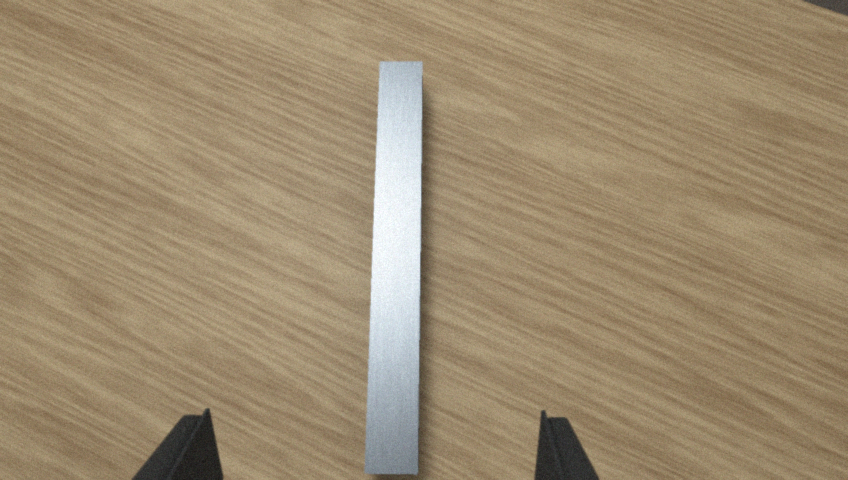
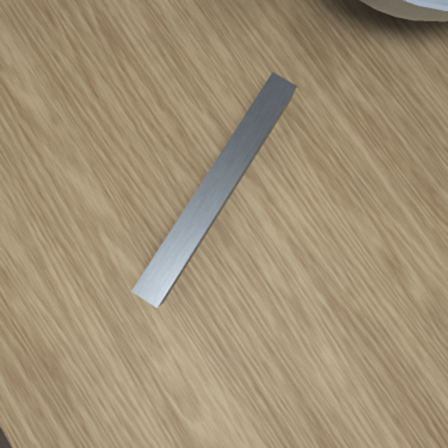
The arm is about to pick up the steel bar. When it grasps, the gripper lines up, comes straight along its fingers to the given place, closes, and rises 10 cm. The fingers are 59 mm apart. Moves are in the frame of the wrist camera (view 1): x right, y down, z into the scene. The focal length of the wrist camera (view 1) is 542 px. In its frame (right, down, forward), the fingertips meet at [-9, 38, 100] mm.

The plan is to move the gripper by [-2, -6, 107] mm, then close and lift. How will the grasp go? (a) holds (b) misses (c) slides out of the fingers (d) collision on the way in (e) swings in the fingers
a
